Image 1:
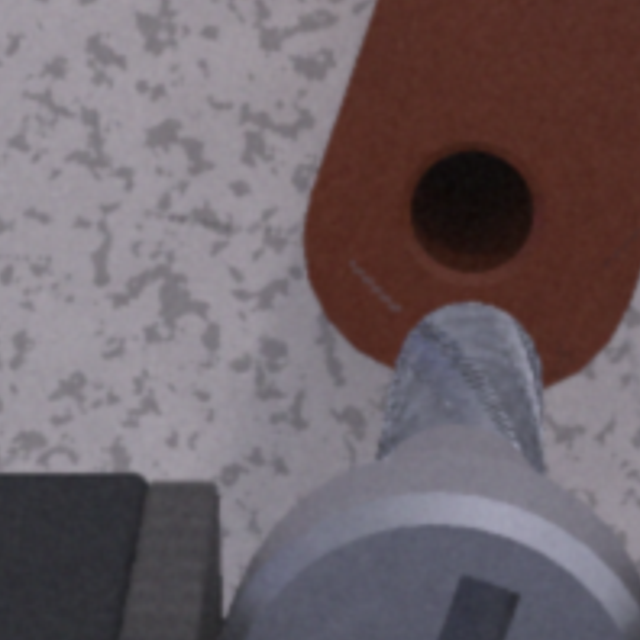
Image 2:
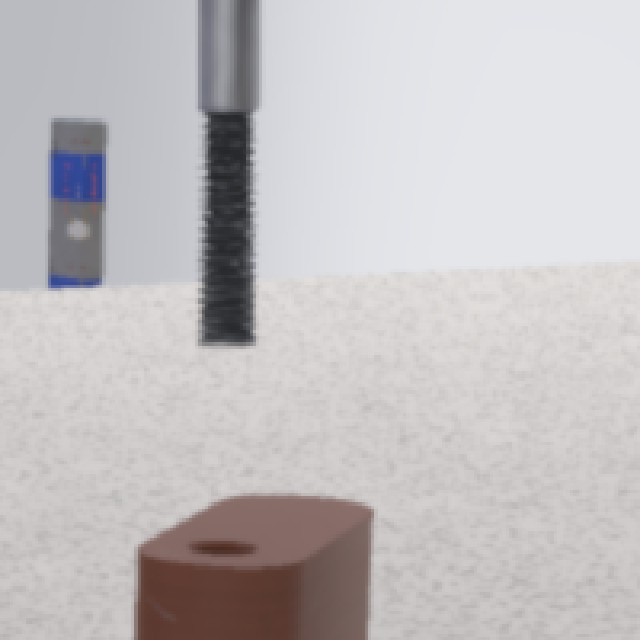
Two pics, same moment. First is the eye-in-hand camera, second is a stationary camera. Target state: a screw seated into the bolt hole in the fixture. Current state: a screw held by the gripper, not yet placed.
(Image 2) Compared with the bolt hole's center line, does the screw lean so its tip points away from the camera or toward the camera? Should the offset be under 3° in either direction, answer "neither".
neither

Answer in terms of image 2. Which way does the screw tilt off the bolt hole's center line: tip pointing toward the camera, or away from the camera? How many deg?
Toward, 1°

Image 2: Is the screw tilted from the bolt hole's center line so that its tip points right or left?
Right

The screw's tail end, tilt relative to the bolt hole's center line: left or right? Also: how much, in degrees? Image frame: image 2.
Left, 2°

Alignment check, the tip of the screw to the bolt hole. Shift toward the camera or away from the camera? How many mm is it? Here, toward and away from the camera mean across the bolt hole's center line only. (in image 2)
Away, 4 mm

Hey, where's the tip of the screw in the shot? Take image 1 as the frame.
(468, 371)

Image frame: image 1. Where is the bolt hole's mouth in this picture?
(472, 213)

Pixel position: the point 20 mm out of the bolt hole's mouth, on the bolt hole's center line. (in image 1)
(475, 271)

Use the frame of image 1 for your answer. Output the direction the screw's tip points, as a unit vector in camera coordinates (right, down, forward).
[0.03, 0.00, 1.00]

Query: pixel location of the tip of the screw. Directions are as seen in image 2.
(227, 344)

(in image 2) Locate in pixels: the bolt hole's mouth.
(222, 547)

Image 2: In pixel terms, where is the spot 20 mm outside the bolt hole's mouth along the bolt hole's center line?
(227, 395)

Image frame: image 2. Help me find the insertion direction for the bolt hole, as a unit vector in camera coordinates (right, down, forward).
[-0.02, 0.98, 0.22]

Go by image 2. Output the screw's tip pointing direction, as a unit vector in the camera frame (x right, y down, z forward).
[0.01, 0.98, 0.20]

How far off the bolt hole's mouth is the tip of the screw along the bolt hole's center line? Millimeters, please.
27 mm

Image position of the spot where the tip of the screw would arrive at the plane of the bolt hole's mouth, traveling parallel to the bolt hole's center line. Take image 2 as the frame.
(219, 554)

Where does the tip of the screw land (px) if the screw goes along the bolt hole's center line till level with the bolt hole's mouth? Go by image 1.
(465, 276)
